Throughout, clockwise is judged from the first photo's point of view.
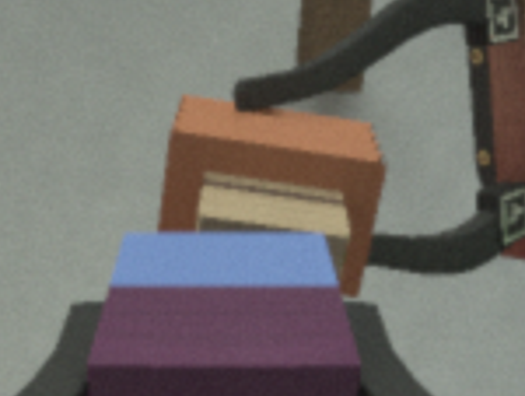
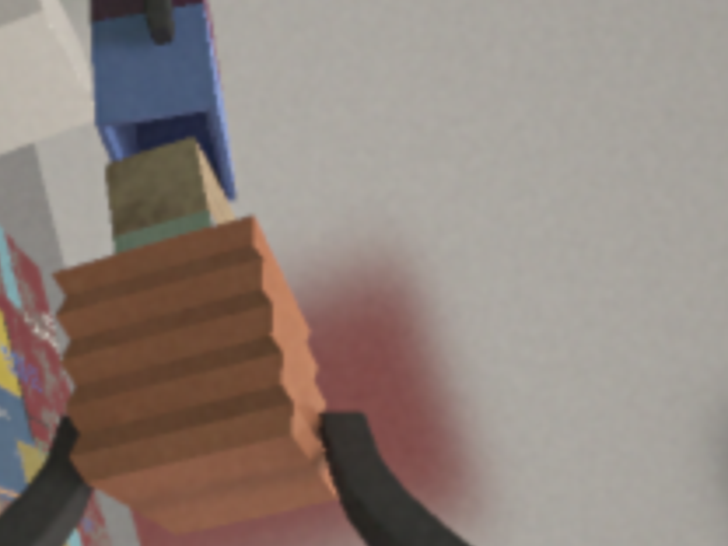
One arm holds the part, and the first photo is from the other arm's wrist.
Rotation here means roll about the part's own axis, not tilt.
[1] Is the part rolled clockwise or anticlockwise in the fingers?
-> Clockwise

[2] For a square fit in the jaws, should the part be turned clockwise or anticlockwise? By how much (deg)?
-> 15.3° anticlockwise
